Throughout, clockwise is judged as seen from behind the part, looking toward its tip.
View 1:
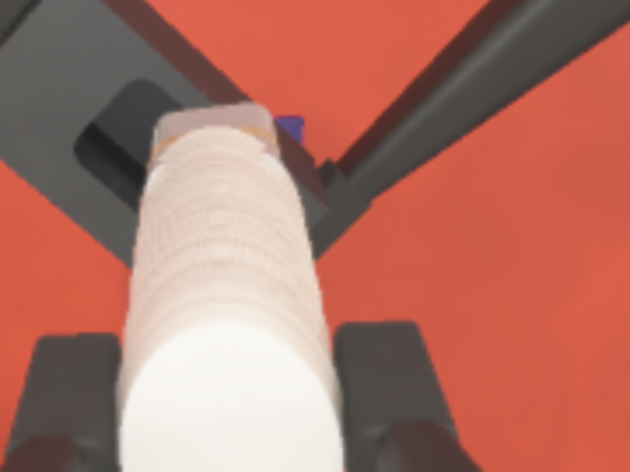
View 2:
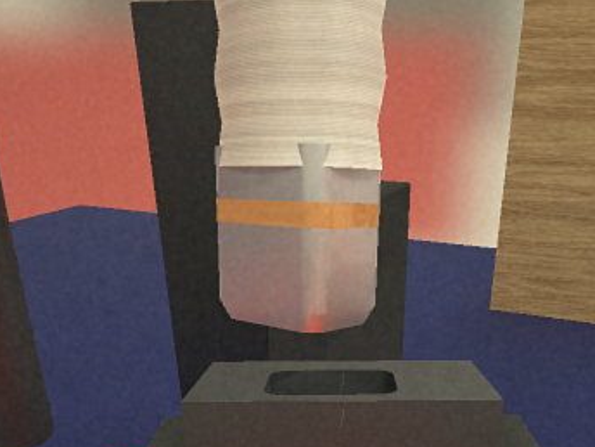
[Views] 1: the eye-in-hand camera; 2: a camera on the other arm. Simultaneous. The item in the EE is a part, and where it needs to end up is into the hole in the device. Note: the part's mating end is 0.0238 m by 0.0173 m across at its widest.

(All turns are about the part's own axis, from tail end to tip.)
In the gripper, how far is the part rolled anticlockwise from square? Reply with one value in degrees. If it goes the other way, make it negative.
5

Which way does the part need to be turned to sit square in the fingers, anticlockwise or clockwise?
clockwise

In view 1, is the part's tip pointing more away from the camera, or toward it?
away
